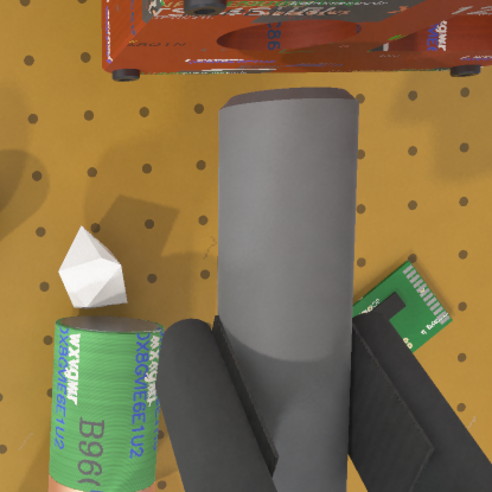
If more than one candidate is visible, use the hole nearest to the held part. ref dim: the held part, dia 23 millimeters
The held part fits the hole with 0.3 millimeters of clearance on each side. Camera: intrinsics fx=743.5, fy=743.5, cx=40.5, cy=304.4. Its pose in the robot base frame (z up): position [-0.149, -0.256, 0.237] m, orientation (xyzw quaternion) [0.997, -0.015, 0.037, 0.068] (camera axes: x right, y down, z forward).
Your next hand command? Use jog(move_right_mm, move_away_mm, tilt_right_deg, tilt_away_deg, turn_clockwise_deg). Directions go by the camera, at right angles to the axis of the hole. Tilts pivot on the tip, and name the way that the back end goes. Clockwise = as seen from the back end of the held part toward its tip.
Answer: jog(-0.2, 0.1, 0, 0, 0)
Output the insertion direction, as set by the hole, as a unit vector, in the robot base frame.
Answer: [0.00, 1.00, 0.00]
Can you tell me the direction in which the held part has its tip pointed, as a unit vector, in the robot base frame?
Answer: [0.00, 1.00, 0.00]
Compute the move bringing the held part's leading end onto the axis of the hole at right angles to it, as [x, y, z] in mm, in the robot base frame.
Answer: [-0.2, 0.0, -0.2]
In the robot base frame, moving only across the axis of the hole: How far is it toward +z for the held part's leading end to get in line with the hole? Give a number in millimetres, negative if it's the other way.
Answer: -0.2
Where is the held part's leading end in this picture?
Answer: (287, 95)
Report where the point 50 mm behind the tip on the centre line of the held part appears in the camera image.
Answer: (281, 377)
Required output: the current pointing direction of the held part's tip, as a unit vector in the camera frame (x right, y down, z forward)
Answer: [-0.03, -0.99, -0.14]
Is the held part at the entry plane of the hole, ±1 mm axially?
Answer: No
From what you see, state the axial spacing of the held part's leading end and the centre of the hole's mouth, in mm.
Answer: 9.8 mm
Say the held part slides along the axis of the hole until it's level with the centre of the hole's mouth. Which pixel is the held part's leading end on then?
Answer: (288, 36)
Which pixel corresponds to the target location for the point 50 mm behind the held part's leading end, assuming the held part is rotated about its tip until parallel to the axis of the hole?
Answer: (281, 378)
